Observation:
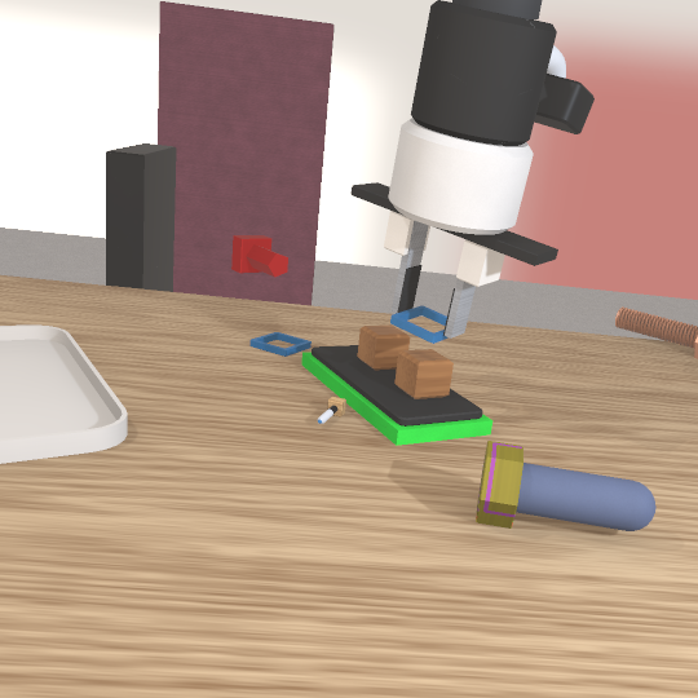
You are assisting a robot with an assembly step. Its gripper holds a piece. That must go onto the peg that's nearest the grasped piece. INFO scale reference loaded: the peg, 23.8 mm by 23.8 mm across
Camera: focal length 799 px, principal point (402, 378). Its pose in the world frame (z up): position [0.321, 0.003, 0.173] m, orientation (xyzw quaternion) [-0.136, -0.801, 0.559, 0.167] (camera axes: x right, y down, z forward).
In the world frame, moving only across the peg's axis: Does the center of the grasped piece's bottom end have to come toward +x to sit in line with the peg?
No

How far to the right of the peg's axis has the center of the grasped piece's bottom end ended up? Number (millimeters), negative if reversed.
-1.7

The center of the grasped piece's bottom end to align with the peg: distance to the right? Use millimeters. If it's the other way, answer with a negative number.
1.7

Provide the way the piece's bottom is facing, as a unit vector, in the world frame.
[0.01, -0.15, -0.99]

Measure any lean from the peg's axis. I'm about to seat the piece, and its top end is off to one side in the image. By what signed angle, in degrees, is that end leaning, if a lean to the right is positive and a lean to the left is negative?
5°

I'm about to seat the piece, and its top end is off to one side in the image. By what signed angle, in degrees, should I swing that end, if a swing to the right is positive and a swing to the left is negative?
-5°

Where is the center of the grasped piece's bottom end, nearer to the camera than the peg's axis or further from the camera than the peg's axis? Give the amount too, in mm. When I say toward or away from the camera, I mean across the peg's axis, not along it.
Can't tell exactly from this view: probably between 3.0 mm nearer and 9.0 mm further. I'd look again from closer, or from another side.

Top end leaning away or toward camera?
toward

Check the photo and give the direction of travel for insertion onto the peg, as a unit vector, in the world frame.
[0.00, 0.00, -1.00]

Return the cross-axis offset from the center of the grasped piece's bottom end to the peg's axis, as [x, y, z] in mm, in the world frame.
[-1.7, 0.6, 0.0]

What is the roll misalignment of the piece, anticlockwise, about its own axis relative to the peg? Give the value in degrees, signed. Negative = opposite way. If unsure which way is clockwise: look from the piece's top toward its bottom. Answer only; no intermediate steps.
25

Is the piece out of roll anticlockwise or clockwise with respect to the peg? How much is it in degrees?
Anticlockwise, 25°
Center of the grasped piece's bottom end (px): (426, 327)
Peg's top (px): (426, 354)
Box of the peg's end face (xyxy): [403, 349, 449, 361]
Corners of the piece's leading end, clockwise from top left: (388, 323), (420, 312), (463, 332), (433, 344)
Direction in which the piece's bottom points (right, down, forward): [-0.19, 0.88, 0.44]
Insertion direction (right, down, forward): [-0.12, 0.94, 0.32]
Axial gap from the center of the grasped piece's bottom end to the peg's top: 16.5 mm
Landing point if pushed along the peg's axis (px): (423, 354)
